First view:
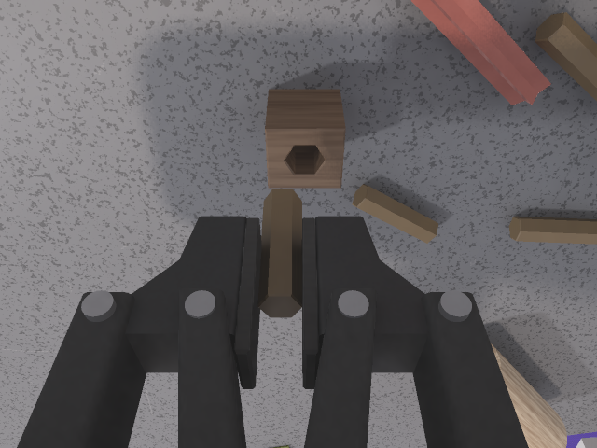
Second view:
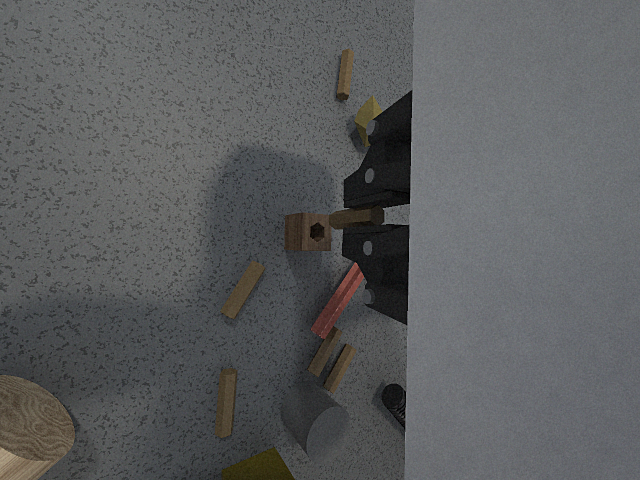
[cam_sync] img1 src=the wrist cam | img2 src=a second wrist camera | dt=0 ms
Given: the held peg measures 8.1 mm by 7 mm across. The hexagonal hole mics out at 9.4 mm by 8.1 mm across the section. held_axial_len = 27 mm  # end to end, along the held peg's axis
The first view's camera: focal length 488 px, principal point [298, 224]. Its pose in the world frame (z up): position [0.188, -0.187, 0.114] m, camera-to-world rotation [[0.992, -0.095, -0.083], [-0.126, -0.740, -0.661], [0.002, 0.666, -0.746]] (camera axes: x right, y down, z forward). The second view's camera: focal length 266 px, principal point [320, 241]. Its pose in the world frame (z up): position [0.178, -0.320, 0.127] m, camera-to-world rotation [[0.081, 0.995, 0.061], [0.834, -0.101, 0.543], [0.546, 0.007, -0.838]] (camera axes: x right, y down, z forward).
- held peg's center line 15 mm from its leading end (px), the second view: [356, 218]
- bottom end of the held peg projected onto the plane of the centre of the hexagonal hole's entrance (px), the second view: [317, 222]
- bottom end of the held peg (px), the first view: [282, 200]
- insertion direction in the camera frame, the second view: [-0.55, -0.01, 0.84]
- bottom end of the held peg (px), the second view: [335, 220]
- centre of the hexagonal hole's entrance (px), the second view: [317, 232]
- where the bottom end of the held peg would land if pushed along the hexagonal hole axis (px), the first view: [284, 161]
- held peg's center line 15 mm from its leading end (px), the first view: [281, 254]
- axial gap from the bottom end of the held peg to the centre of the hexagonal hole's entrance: 14 mm
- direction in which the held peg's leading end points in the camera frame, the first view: [-0.01, -0.72, 0.70]
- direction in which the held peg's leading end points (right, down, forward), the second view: [-0.49, -0.01, 0.87]
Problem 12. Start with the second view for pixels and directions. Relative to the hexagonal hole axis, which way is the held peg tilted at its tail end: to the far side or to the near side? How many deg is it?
near side, 4°
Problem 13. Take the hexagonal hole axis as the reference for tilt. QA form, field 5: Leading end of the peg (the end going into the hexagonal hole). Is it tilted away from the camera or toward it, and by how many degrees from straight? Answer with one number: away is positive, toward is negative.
4°
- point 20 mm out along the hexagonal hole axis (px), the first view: [306, 217]
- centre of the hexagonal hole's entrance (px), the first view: [305, 160]
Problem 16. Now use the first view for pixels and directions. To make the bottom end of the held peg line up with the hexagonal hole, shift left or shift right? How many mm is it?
right, 5 mm
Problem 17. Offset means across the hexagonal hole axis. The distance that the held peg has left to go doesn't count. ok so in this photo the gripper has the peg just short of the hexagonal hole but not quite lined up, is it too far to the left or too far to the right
too far to the left
